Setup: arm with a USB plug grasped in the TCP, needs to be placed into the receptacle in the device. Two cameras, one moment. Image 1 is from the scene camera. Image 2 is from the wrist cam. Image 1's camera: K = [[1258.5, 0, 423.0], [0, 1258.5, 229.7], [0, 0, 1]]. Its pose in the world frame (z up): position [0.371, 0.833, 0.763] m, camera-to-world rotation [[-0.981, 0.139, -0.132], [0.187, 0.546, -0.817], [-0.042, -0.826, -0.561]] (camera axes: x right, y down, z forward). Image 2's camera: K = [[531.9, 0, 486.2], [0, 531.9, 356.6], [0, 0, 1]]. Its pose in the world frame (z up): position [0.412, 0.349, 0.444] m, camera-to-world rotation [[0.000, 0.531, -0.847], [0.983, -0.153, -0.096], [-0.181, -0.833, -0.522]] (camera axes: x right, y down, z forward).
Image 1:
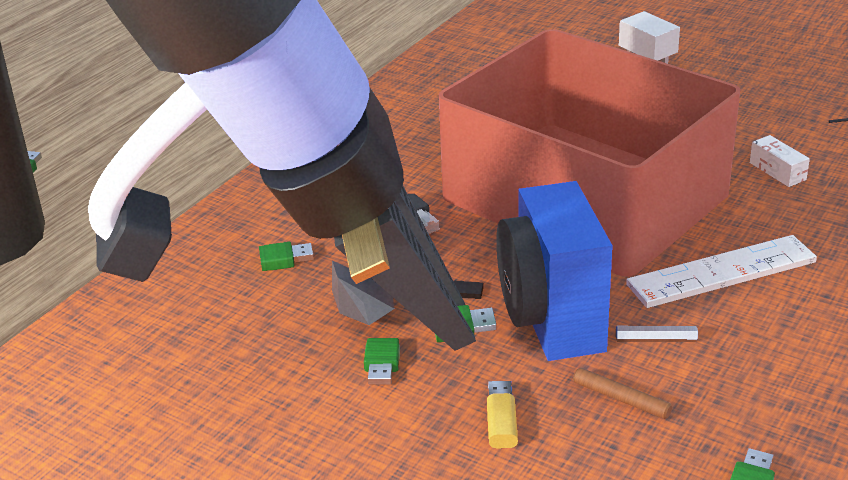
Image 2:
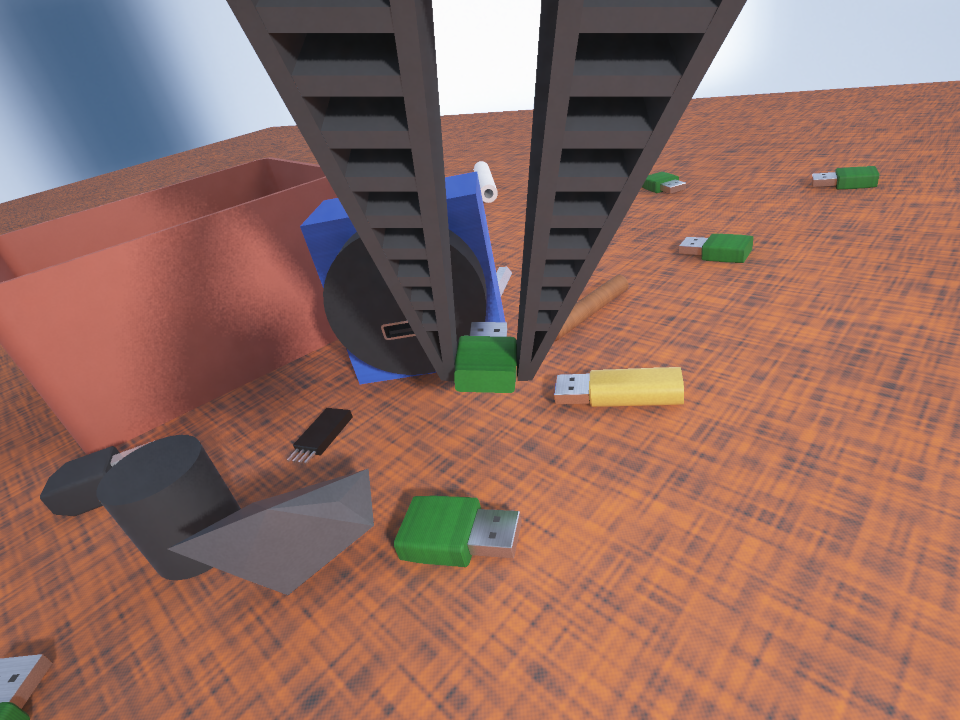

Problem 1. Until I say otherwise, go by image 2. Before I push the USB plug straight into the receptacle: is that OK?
No. Swing the USB plug's tail end 3 degrees to the right, pivoting on its tip. Roll it 10 degrees anticlockwise, as seen from its tail end. Shift the USB plug 3.0 cm to the left and 1.5 cm further from the camera. Then push it straight in.
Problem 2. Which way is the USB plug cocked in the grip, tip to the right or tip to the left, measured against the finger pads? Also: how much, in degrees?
3 degrees right
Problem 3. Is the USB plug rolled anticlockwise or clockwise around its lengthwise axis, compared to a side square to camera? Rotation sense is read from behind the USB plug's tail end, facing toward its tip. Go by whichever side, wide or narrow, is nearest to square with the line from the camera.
Anticlockwise
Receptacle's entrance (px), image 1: x=507, y=282
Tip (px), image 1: x=494, y=318
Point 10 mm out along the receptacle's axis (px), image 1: x=489, y=284
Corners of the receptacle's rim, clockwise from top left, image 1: x=504, y=271, x=510, y=285, x=510, y=292, x=504, y=279
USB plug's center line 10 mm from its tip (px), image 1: x=475, y=321
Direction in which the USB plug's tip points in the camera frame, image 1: [0.99, -0.11, 0.09]
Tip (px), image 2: x=489, y=327
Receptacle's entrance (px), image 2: x=401, y=329
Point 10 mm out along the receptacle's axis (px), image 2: x=397, y=343
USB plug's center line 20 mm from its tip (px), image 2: x=486, y=360
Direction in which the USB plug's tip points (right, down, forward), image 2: [0.05, -0.54, 0.84]
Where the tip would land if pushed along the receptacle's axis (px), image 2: x=489, y=307
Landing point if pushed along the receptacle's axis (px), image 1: x=523, y=314
